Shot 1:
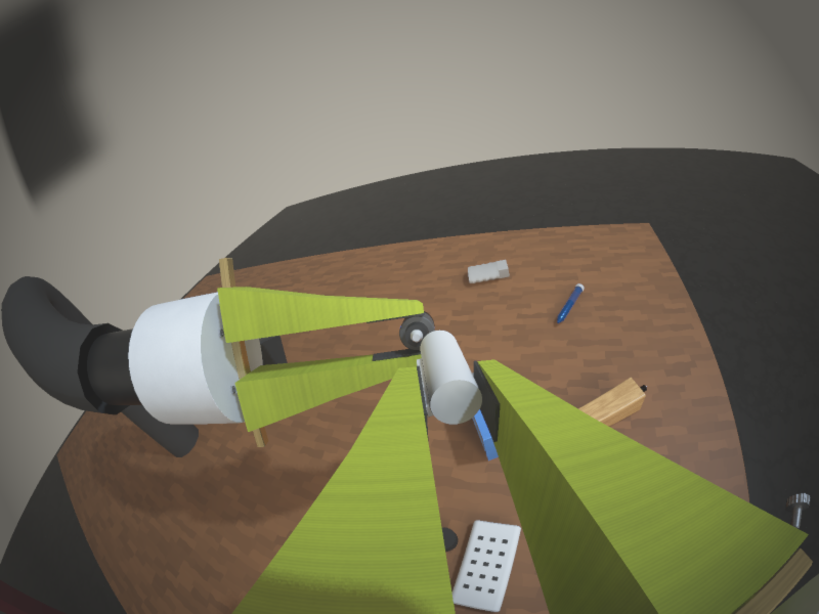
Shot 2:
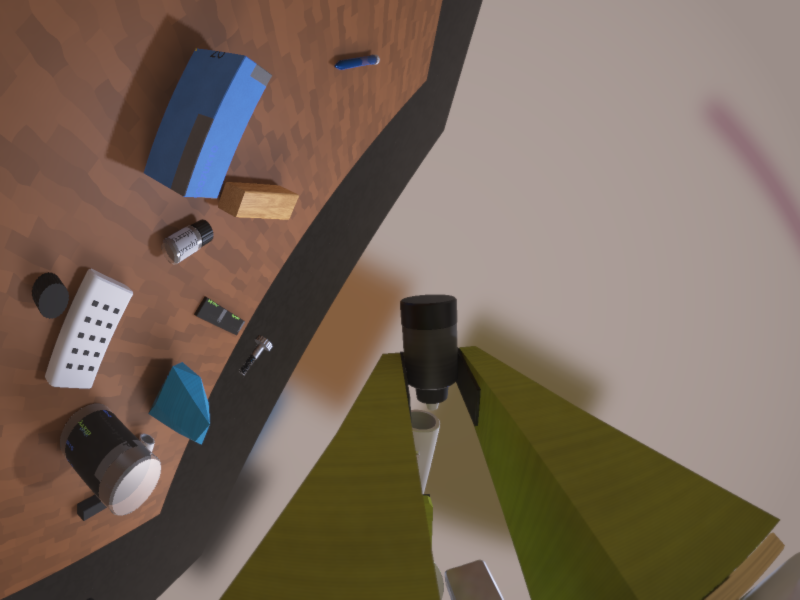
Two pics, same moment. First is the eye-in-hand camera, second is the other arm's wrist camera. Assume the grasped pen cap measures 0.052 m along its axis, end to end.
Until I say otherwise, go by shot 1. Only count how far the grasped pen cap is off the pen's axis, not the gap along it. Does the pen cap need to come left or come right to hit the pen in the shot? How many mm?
Left, 11.5 mm
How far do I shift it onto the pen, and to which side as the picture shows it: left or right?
11.5 mm to the left
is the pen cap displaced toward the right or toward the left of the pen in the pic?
toward the right
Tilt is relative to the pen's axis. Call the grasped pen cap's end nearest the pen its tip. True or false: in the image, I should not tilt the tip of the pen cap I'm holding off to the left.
True
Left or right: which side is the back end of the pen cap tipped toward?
Right
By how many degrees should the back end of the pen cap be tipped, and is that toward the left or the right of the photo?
5°, toward the left.
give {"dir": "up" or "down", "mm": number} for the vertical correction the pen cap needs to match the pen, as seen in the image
{"dir": "up", "mm": 2.8}
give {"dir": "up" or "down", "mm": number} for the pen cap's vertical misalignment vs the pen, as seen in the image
{"dir": "down", "mm": 2.8}
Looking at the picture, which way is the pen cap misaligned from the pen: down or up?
Down
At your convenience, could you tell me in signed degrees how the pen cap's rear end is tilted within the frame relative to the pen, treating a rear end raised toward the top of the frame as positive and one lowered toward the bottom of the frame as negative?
-10°
